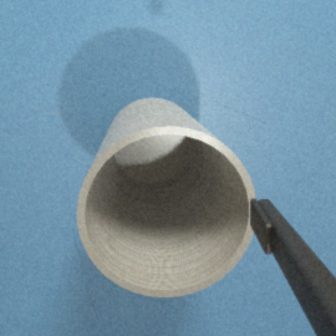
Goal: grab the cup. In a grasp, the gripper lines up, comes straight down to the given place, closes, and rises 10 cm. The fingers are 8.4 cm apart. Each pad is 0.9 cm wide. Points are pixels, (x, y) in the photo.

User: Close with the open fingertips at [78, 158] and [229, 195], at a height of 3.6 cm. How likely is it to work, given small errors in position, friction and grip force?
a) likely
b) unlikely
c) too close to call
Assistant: a
